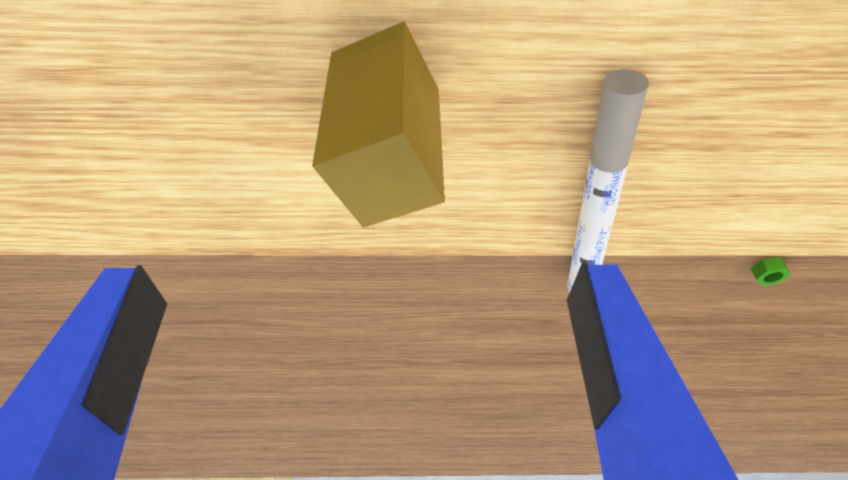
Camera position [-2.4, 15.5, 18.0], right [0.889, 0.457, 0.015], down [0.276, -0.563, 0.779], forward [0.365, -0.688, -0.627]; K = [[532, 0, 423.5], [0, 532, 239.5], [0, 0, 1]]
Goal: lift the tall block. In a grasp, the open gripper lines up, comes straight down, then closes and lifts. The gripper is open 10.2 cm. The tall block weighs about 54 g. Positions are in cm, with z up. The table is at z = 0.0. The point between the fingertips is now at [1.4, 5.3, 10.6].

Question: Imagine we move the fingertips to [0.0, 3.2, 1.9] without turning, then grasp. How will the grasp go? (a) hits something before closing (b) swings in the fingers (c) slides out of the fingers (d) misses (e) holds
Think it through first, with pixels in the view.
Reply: Open fingertips: [180, 105] and [461, 104]
Their height above the table: 1.9 cm
Way in: clear.
The fingers overlap it by 4.2 cm from their tips.
Width at the pads: 3.1 cm
Once gripped, the pads press on it head-on.
Weight: about 54 g
Center of mass: [384, 122], 0.2 cm horizontally from the middle of where it's gripped
The pads can hold that.
Answer: e
